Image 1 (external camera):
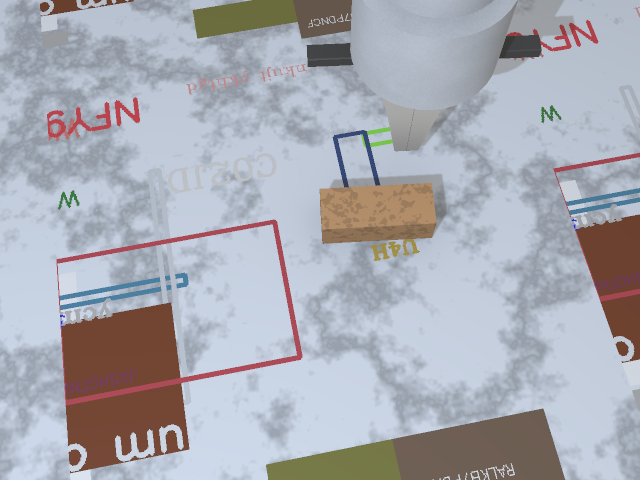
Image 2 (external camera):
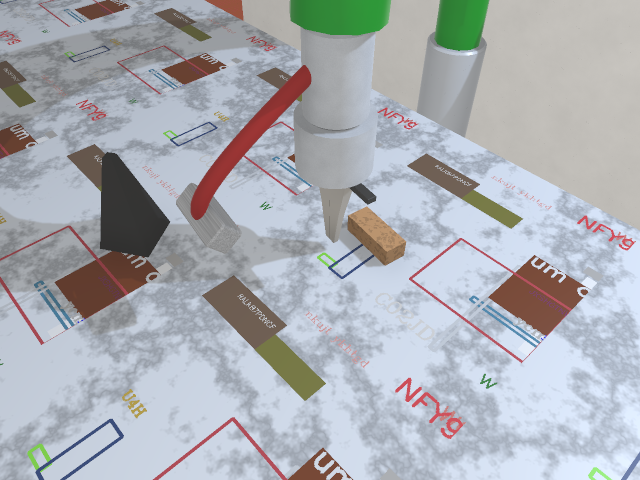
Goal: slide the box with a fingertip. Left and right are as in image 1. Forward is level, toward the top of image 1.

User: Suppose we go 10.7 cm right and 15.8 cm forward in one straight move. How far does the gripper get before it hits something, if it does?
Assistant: About 17.3 cm
